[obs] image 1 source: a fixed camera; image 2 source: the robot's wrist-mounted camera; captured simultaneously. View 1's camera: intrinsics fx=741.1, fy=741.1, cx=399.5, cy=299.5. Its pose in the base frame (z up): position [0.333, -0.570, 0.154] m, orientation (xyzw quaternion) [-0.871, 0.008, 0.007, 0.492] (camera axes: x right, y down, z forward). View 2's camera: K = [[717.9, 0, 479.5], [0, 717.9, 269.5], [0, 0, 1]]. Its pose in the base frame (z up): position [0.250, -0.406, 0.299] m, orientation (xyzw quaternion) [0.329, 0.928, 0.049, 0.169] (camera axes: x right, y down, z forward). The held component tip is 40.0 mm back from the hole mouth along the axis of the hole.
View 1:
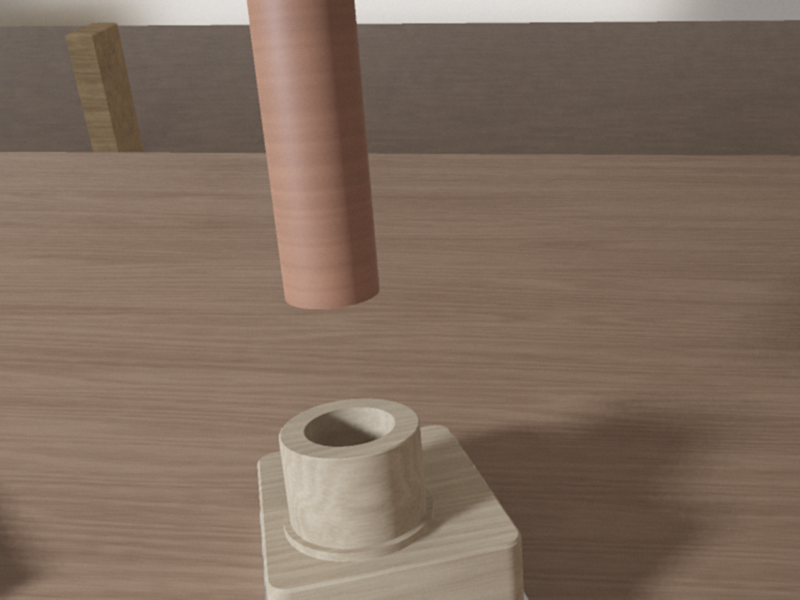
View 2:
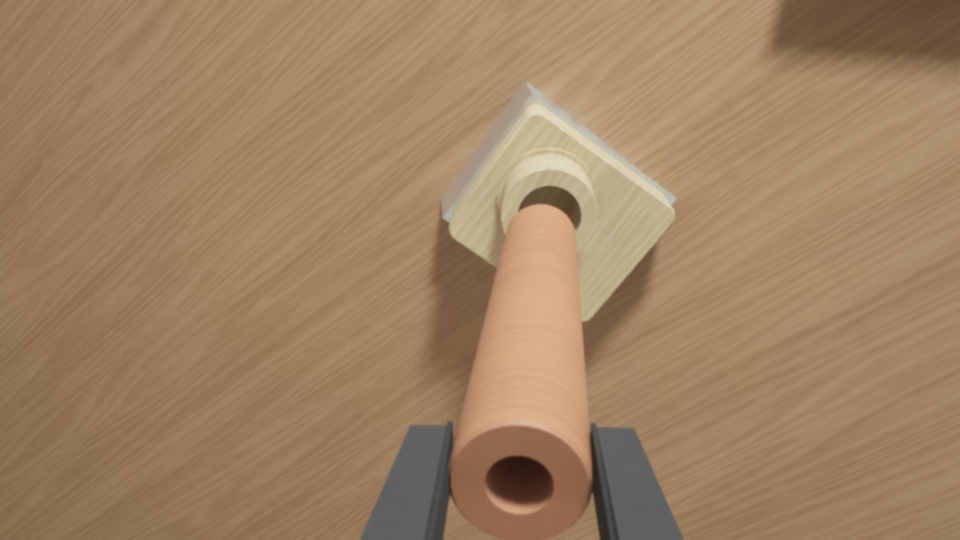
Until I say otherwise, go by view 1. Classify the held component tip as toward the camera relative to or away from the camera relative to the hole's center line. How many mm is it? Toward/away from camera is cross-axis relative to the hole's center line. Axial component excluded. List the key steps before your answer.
View 1: tip at (332, 293), hole at (349, 425)
View 2: tip at (540, 238), hole at (549, 216)
Let g be the gap along the axis, d the offset away from view 1's camera, and s the offset to the right in view 1
s ≈ -0.6 mm
In view 1 it looks 33.8 mm out along the axis: 0.91 g + 0.41 d = 33.8
In view 2 it looks -3.9 mm across the axis (right is positive): 0.65 d - 0.76 s = -3.9
Solving: g = 40.2 mm, d = -6.7 mm
Answer: 6.7 mm toward

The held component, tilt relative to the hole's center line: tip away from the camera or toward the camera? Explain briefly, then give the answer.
If it were straight, the held component would be seen about 76° from end-on
It's seen about 72° from end-on
Its back end leans 76 - 72 = 4° toward the camera, so its tip points away from the camera
Answer: Away
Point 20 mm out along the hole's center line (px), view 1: (342, 358)
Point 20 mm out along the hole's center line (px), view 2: (551, 232)
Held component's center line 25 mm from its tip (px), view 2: (538, 261)
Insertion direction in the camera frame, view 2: [0.05, -0.37, 0.93]
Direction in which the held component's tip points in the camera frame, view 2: [0.10, -0.33, 0.94]
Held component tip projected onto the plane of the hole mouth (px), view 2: (537, 205)
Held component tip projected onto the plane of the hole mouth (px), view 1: (348, 436)

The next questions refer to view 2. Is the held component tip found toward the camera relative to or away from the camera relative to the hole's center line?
Toward

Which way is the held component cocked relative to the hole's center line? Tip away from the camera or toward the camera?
Away

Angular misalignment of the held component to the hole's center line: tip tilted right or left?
Right

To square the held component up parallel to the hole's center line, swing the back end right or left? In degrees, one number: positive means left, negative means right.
-3
